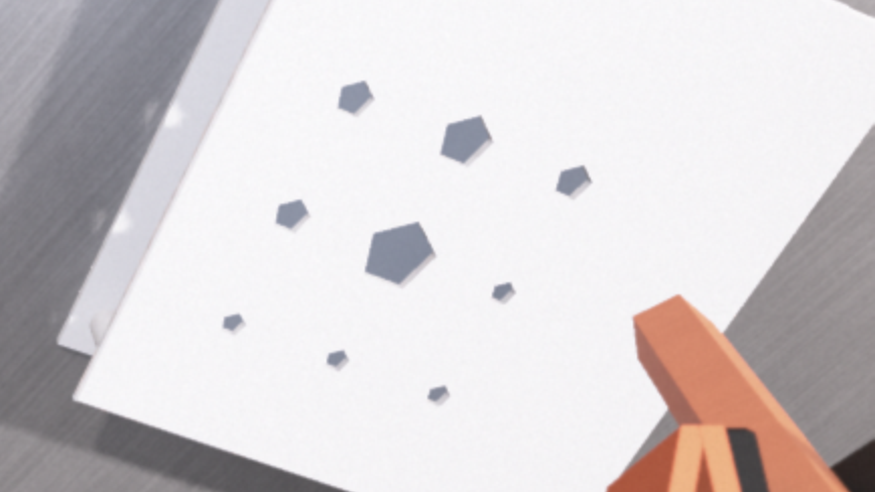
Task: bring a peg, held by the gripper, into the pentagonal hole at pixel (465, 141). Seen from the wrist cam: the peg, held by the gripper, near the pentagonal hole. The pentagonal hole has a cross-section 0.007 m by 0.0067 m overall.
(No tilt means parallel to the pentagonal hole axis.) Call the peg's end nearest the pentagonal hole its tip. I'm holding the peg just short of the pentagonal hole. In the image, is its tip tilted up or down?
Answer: Down
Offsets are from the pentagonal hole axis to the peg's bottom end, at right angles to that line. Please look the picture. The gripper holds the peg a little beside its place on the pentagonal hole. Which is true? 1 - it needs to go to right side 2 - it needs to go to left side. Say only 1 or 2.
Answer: 1
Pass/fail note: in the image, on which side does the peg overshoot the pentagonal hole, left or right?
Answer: Left
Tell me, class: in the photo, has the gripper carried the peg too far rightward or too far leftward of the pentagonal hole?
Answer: It has carried it too far leftward.
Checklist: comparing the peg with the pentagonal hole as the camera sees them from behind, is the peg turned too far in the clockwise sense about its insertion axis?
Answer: No
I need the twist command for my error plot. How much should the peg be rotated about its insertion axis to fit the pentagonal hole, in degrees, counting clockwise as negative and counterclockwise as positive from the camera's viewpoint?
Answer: -20°
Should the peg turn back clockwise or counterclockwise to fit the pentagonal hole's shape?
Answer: clockwise
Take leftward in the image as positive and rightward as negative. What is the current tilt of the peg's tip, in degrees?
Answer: -14°
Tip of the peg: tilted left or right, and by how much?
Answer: Right by 14°
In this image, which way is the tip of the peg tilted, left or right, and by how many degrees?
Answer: Right, 14 degrees
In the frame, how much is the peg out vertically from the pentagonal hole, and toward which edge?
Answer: 5.3 mm, toward the top edge
